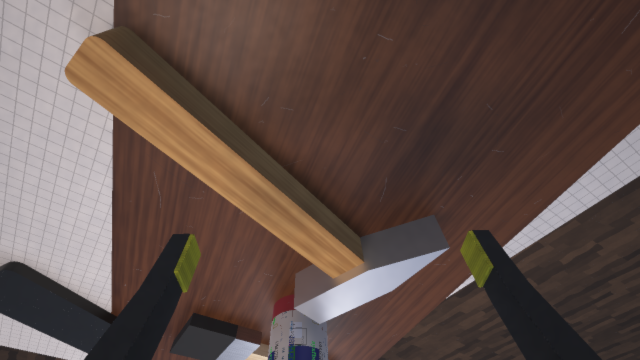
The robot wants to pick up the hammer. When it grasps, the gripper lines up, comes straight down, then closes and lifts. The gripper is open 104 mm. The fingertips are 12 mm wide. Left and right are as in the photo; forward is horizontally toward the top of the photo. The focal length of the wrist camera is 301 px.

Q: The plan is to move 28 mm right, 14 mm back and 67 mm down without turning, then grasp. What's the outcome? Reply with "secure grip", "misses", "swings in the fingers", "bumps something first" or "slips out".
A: bumps something first
